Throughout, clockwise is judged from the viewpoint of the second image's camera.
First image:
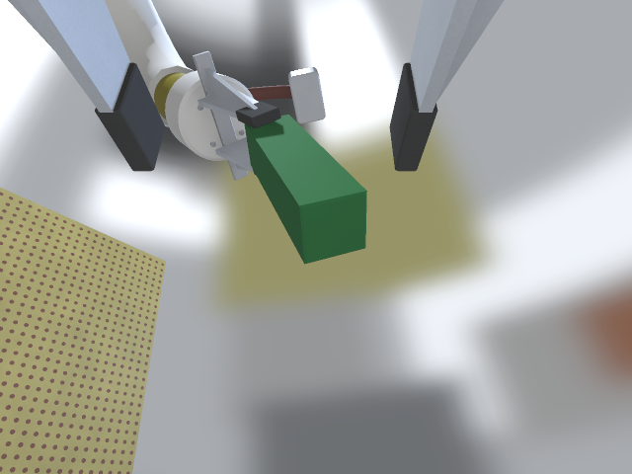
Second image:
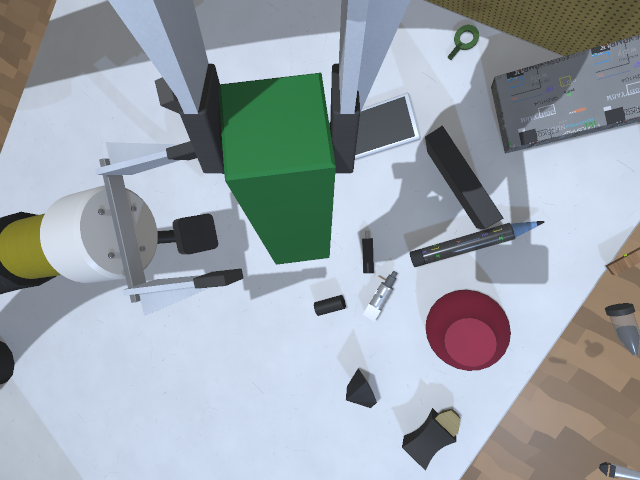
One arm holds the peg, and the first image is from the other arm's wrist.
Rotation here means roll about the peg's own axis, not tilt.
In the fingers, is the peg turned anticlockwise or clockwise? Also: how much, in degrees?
7° anticlockwise
